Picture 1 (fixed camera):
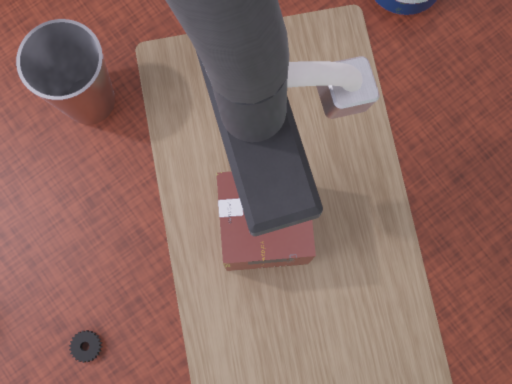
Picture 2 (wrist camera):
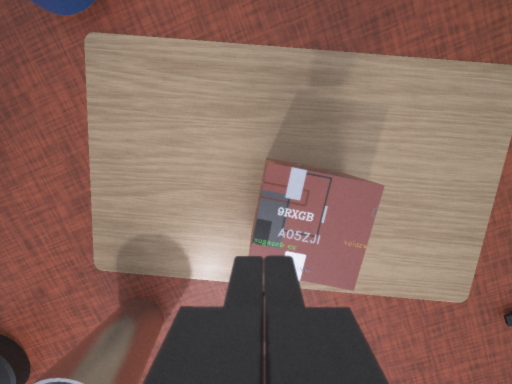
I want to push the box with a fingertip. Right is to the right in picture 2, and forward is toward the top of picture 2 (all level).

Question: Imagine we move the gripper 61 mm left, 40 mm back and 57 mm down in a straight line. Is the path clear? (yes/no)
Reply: yes
